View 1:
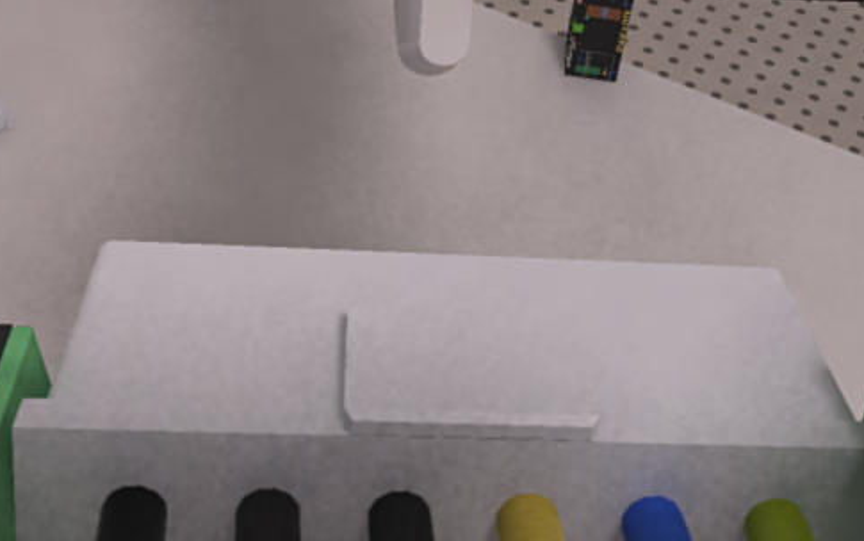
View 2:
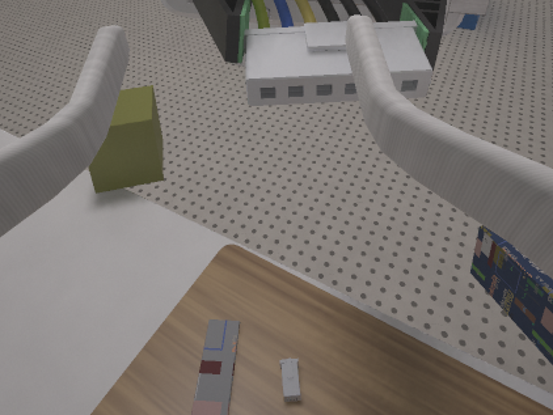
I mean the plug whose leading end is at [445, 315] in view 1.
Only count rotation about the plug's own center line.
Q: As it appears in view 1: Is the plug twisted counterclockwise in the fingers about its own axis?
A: no
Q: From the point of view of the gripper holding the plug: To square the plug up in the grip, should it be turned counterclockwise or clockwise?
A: counterclockwise
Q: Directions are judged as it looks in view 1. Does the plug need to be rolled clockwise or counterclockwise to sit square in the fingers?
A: counterclockwise
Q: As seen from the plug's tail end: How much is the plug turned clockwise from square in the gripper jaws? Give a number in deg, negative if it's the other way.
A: 6
